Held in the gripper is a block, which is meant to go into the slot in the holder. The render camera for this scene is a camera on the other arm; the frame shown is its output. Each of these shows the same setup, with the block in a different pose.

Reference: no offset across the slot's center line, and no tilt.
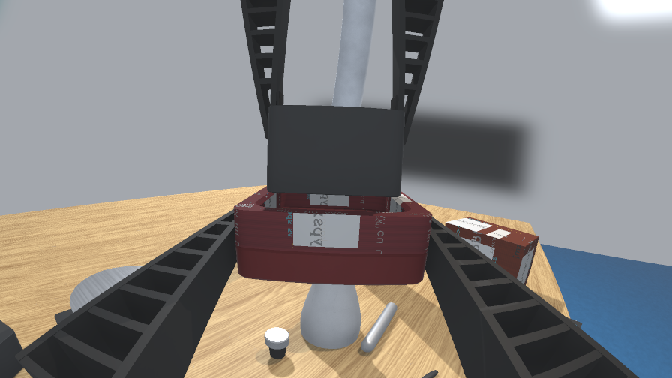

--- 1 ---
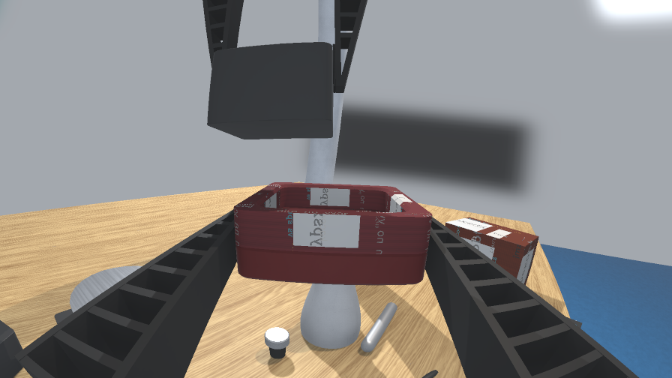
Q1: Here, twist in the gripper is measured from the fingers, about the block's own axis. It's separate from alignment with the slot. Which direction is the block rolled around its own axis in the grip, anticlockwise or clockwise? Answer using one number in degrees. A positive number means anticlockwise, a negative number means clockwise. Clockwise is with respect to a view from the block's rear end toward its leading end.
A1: 0
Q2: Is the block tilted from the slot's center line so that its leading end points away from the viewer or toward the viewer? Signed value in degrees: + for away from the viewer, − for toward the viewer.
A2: -7
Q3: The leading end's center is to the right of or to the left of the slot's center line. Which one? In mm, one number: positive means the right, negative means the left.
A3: -29.9
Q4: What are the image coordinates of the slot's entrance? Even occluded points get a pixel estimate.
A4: (333, 194)
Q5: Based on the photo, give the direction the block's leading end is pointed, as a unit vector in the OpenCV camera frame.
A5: [0.00, 1.00, 0.05]

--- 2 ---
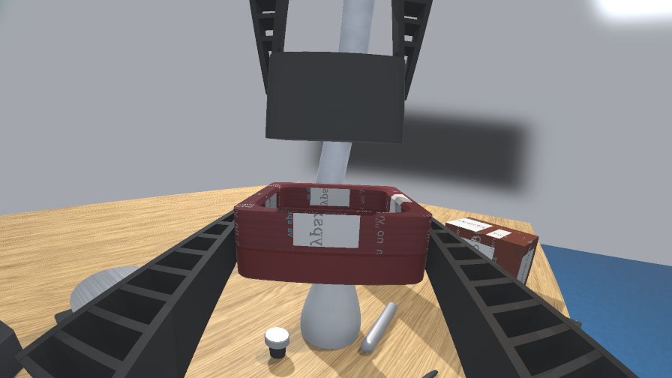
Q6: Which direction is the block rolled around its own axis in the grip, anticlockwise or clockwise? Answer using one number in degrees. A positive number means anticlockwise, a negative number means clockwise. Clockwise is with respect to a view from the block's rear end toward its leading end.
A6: 0
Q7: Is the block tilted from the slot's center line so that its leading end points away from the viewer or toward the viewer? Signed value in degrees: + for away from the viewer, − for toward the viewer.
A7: 0
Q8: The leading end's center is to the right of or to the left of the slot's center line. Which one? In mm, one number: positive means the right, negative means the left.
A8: -0.6
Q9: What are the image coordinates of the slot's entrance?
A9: (333, 194)
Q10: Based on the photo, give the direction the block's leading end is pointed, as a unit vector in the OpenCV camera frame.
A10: [-0.04, 0.99, 0.16]

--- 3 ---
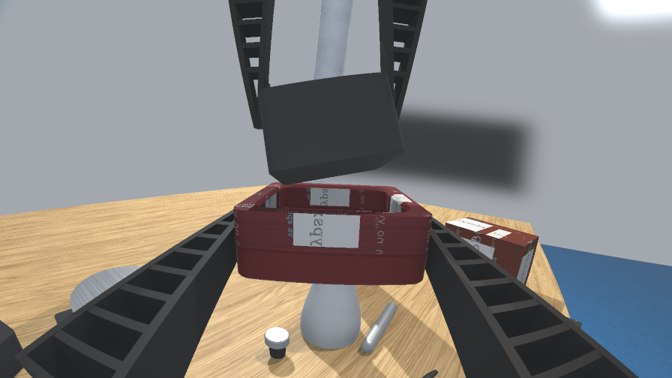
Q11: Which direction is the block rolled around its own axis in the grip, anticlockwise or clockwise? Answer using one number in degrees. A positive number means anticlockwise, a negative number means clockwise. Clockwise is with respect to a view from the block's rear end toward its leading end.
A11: -1
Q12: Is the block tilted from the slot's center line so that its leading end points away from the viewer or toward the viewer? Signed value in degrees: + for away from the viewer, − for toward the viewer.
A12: -13
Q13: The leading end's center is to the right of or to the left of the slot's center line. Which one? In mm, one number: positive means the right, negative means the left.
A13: 0.0
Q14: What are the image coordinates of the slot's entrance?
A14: (333, 194)
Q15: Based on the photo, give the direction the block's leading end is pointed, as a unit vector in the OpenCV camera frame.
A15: [0.18, 0.98, -0.06]

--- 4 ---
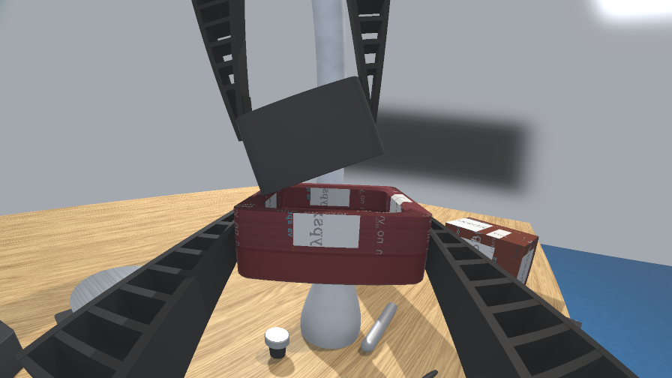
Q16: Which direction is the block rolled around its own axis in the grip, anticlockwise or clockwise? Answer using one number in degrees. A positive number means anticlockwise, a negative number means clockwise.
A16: +4
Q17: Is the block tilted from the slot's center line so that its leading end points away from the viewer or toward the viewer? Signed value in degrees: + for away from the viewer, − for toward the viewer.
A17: -1
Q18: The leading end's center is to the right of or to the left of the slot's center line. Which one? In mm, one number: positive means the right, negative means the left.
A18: -6.3
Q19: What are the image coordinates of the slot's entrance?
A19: (333, 194)
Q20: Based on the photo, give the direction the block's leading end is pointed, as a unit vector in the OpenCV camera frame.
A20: [0.33, 0.93, 0.14]
